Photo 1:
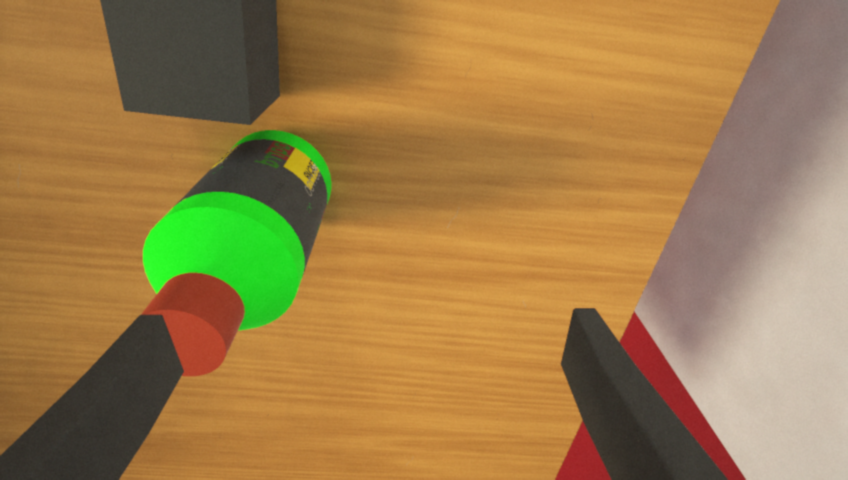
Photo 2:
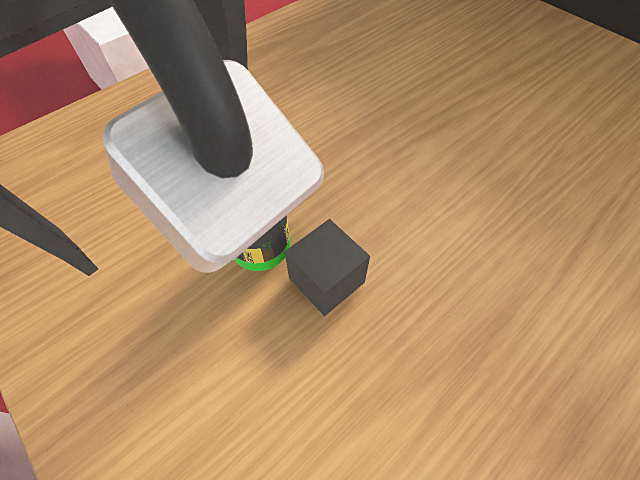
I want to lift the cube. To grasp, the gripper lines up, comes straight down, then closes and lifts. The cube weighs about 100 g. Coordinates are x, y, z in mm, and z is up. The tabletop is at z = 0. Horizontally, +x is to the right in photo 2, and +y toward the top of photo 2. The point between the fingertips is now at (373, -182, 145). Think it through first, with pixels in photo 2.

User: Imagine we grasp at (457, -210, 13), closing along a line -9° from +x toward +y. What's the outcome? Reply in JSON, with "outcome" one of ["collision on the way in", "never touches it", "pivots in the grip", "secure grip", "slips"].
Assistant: Open fingertips: (258, 317) and (380, 335)
Their height above the table: 13 mm
Way in: clear.
Between the pads: nothing. They close 4 mm to the side of it.
Answer: {"outcome": "never touches it"}
